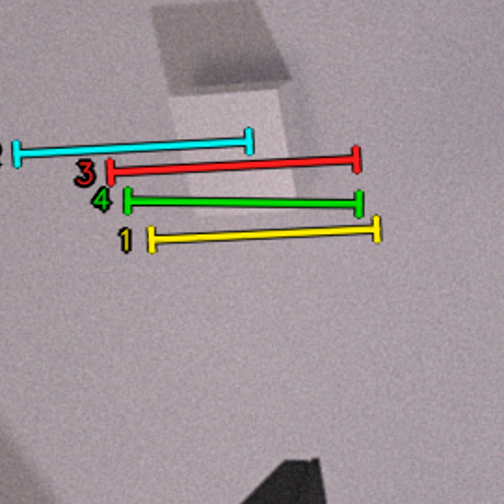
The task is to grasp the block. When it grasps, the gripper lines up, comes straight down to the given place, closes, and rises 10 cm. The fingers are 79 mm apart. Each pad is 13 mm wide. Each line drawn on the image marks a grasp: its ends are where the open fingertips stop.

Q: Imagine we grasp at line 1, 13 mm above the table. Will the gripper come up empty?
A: Yes.
